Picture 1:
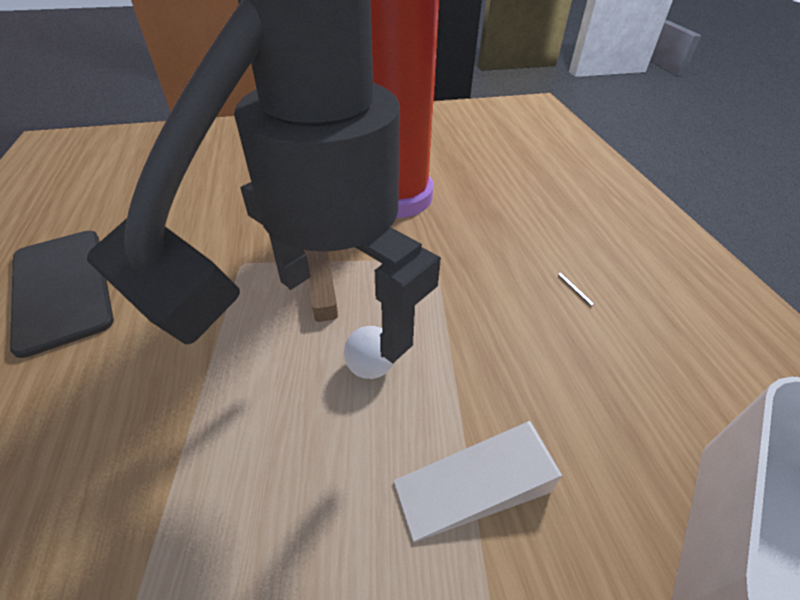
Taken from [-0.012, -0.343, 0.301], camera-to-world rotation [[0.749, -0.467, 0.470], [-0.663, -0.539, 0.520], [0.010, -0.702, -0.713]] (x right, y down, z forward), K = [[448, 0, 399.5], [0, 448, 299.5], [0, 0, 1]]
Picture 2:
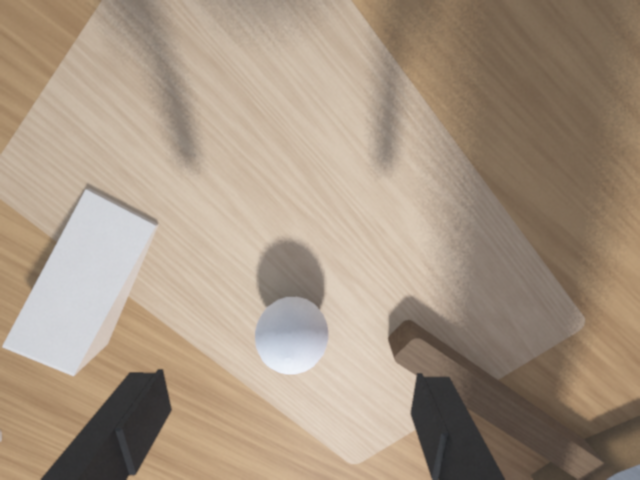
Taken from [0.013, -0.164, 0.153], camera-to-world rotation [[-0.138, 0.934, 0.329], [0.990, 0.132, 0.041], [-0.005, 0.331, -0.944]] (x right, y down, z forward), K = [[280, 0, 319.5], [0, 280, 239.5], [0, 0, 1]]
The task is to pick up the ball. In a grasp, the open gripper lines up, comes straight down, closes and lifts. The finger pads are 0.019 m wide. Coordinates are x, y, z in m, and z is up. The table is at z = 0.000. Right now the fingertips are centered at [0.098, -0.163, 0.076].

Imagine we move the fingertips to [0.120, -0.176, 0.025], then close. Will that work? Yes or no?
Yes

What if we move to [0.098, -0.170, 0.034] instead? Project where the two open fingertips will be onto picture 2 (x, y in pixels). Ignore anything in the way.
[196, 318] and [373, 321]

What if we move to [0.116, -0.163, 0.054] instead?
[195, 378] and [388, 381]
